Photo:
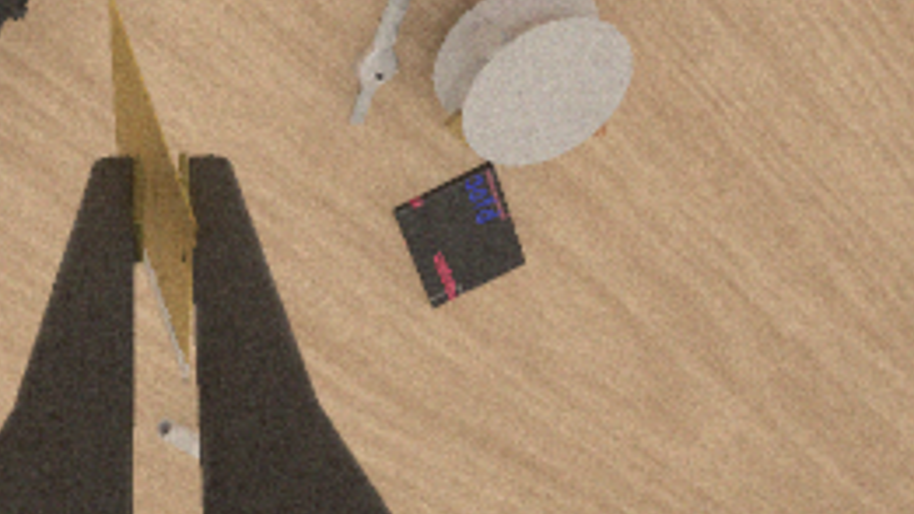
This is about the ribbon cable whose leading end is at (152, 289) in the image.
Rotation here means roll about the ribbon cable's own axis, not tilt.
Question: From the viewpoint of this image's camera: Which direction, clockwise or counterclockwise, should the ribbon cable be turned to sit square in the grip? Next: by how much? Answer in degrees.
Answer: 18° clockwise
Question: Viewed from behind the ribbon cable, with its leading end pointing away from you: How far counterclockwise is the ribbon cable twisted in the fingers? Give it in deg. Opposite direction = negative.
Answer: 18
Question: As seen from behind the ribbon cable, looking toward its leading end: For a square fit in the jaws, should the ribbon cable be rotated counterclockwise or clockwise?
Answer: Clockwise
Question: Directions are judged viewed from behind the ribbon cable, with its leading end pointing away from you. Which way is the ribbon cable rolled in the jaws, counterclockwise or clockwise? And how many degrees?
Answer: 18° counterclockwise
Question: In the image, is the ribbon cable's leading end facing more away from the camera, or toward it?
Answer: Away
